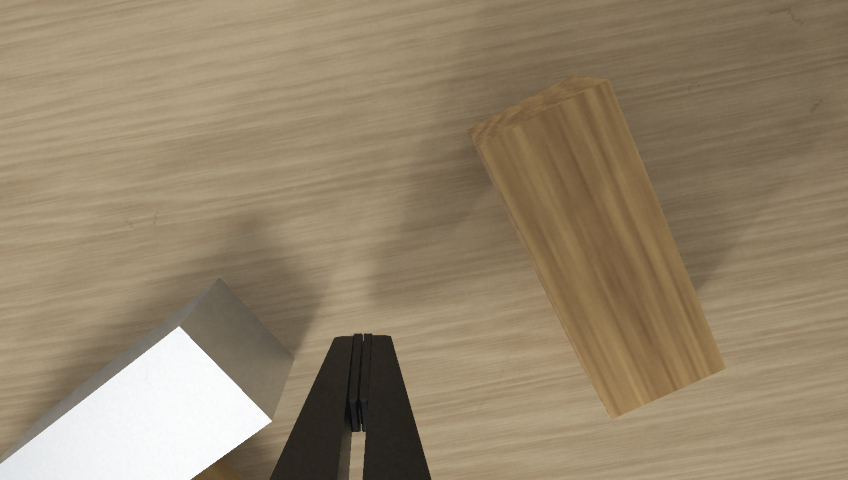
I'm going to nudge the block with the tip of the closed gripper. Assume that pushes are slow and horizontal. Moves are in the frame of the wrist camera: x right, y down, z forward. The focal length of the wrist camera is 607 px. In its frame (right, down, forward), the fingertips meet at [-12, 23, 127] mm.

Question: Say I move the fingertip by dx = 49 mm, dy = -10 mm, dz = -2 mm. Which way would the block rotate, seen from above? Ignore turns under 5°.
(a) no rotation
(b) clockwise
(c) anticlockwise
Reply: c

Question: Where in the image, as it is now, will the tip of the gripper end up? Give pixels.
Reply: [600, 302]

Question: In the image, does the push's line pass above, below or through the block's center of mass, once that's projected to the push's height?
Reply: Below it

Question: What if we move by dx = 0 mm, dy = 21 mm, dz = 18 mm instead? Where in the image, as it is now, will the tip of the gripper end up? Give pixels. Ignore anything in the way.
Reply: [372, 421]
